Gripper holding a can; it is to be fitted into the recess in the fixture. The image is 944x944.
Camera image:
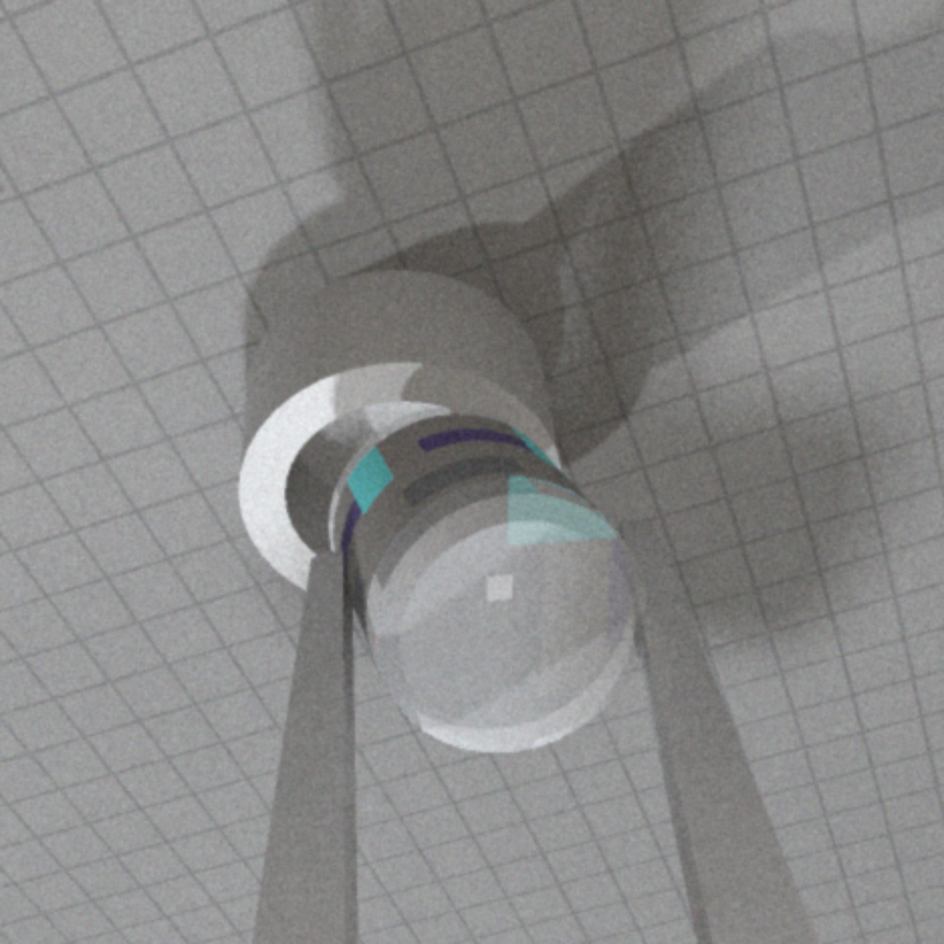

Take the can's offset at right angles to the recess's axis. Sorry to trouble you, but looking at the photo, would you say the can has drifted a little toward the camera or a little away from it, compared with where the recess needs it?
toward
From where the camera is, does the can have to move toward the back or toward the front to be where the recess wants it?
back
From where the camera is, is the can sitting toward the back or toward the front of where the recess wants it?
front
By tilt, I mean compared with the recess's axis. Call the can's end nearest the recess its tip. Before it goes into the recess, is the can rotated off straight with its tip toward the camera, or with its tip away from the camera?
It's rotated with its tip away from the camera.
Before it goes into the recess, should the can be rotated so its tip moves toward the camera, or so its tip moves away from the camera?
It should be rotated so its tip moves toward the camera.
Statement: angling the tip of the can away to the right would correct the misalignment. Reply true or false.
true
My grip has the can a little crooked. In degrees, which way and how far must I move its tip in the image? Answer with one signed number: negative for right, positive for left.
-10°
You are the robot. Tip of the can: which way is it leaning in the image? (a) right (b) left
b
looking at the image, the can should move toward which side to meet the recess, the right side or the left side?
the left side
